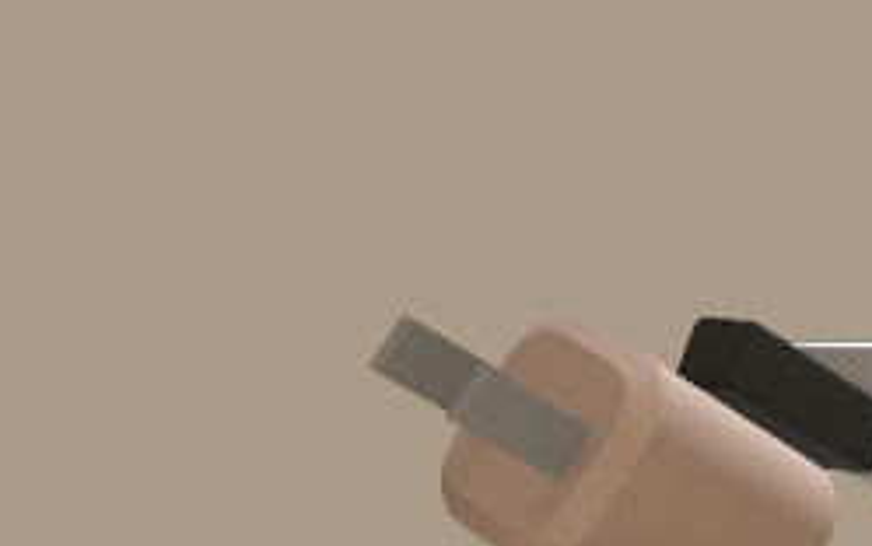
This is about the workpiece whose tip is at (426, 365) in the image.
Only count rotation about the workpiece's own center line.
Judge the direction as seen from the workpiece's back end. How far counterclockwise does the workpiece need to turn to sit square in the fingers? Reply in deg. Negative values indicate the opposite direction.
-17
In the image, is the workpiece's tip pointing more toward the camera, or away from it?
Toward
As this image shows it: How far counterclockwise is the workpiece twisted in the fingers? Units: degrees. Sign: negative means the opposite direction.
-17
